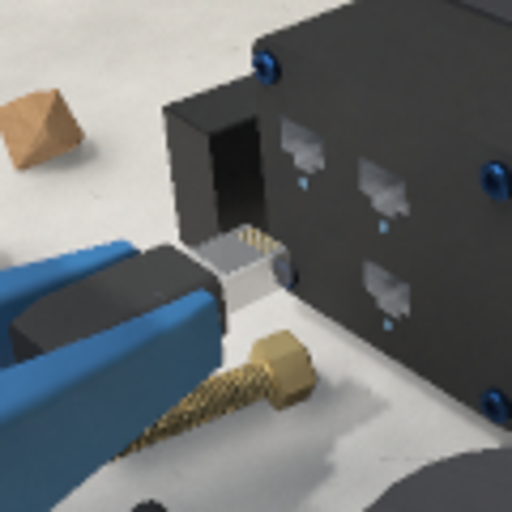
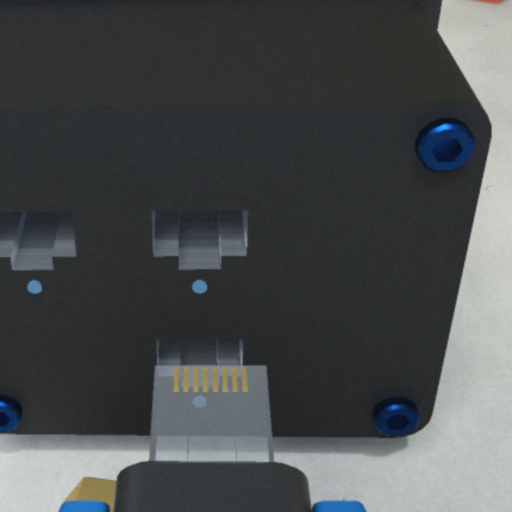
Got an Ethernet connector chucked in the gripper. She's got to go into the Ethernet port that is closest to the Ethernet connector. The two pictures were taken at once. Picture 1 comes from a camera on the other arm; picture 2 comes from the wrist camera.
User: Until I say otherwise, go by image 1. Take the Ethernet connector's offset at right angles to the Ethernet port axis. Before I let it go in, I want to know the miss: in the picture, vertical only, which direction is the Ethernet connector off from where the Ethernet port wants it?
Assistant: Down
